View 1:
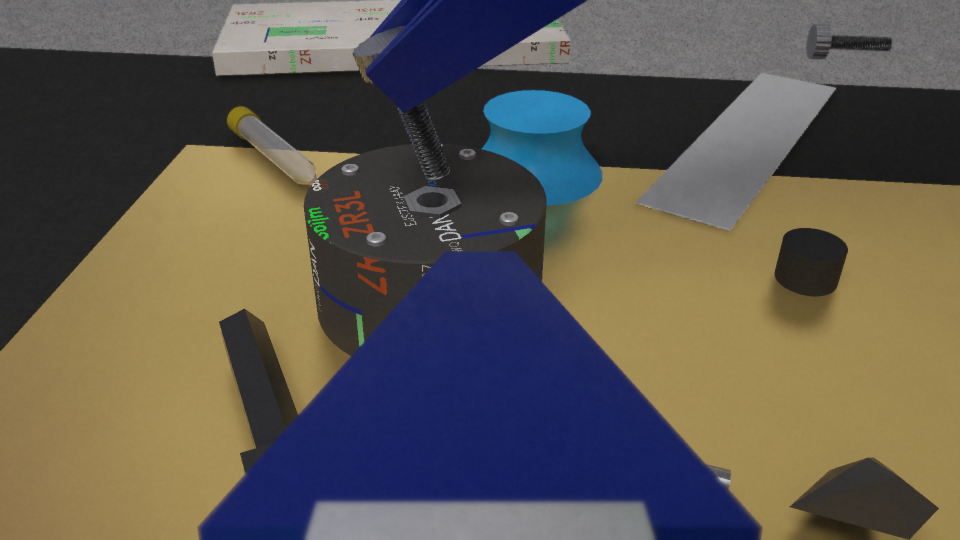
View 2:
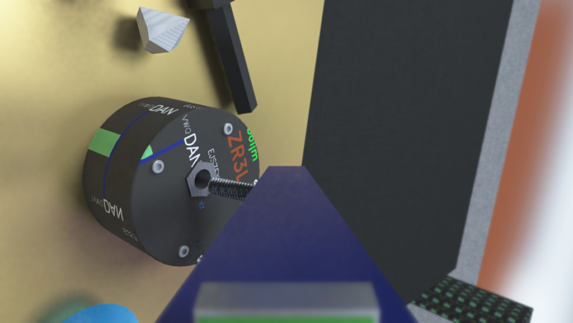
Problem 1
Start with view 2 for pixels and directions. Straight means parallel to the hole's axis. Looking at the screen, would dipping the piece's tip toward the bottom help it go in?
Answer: No
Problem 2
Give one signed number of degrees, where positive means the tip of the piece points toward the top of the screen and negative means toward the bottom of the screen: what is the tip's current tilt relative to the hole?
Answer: -8
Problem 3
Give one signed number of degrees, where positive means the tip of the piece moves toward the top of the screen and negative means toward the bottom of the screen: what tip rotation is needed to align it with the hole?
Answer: 8
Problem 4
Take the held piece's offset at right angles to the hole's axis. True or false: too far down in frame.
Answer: True
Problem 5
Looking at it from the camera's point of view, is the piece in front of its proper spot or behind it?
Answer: front
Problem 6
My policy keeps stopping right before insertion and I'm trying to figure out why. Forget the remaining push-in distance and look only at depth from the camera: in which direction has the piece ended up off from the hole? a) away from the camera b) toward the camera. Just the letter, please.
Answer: b
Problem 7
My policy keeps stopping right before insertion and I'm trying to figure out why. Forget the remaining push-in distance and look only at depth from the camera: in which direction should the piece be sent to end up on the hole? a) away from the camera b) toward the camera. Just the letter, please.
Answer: a
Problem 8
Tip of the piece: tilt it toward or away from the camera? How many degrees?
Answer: Away, 17°
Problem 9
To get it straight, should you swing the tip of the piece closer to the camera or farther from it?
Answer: farther
